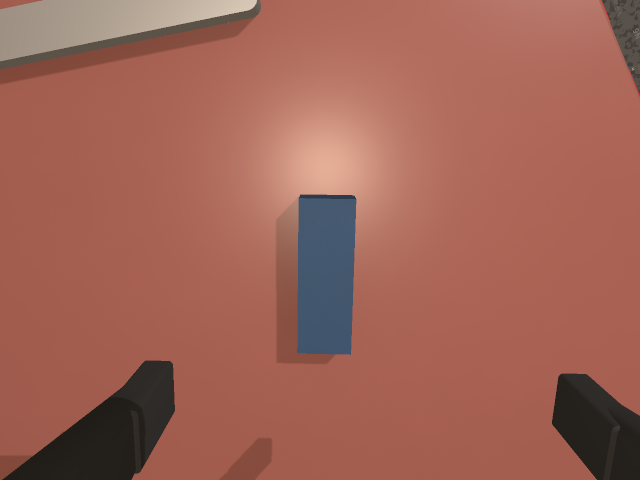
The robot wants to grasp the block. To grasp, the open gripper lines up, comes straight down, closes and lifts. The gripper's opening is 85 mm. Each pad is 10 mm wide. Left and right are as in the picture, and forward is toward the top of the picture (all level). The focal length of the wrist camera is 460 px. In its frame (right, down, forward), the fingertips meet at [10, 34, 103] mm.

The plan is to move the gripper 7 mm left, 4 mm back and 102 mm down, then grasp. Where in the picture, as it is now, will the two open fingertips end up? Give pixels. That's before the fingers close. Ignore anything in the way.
[233, 276] and [425, 282]

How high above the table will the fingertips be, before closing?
15 mm

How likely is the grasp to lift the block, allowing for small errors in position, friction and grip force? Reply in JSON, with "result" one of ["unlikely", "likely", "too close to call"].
{"result": "too close to call"}

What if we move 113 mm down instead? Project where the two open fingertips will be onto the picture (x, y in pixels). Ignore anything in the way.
[252, 262] and [436, 267]

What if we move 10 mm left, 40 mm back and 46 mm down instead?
[196, 424] and [446, 432]

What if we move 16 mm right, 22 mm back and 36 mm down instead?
[266, 391] and [540, 400]

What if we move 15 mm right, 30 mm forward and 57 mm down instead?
[267, 215] and [524, 222]

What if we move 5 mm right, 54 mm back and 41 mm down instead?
[239, 470] and [493, 479]

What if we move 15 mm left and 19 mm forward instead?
[101, 304] and [494, 316]

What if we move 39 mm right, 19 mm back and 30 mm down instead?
[342, 393] and [631, 402]

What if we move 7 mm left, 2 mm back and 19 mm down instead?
[172, 356] and [491, 366]
